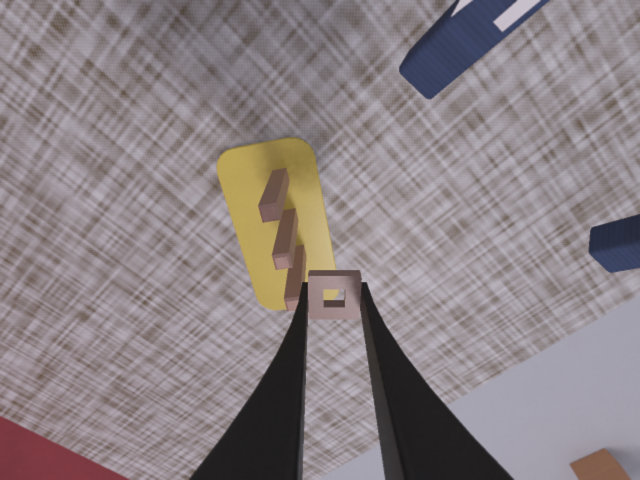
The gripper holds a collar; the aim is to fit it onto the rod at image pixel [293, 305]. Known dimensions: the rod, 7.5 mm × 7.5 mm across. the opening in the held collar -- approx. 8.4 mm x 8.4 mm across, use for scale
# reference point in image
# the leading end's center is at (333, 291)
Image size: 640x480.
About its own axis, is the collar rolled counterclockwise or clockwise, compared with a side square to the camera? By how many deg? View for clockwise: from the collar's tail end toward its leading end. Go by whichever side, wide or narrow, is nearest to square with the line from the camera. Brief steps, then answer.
Across its leading end, its midline runs from (308, 291) to (359, 291)
Square to the camera, that would run from (308, 292) to (359, 289)
So it's rolled about 4° clockwise
=> clockwise, 4°
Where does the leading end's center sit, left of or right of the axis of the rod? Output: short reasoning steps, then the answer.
Leading end at (333, 291), rod at (293, 305)
Gap along the axis ≈ 12.1 mm
Pushed straight on, it lands at (332, 274)
Its miss has a component of 38.6 px right
Scale that way ≈ 2.28 px/mm
Offset = 38.6 / 2.28 = 16.9 mm
=> right
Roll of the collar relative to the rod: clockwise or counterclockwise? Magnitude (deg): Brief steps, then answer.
Across its leading end, its midline runs from (308, 291) to (359, 291)
Matched to the rod, that would run from (309, 295) to (359, 287)
So it's rolled about 10° clockwise
=> clockwise, 10°
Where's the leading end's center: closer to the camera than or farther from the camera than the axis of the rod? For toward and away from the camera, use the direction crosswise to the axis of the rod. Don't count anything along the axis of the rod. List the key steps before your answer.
Leading end at (333, 291), rod at (293, 305)
Gap along the axis ≈ 12.1 mm
Pushed straight on, it lands at (332, 274)
Its miss has a component of 31.6 px closer to the camera
Scale that way ≈ 1.88 px/mm
Offset = 31.6 / 1.88 = 16.8 mm
=> closer
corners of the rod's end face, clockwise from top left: (286, 301), (297, 300), (300, 309), (289, 311)
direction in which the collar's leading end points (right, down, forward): [0.00, -0.44, 0.90]
